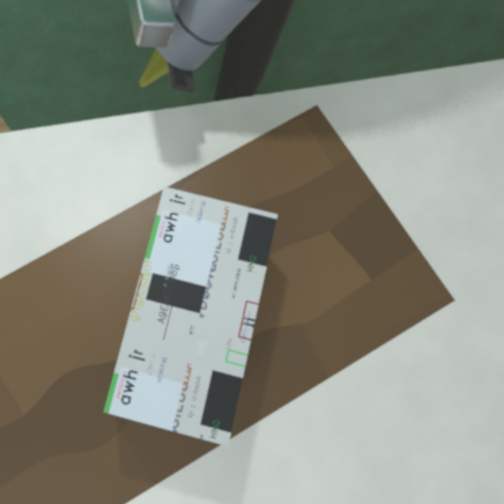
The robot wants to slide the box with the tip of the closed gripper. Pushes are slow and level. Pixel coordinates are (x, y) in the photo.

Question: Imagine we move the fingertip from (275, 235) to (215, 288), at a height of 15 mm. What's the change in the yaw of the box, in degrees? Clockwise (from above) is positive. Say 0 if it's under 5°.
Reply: -15
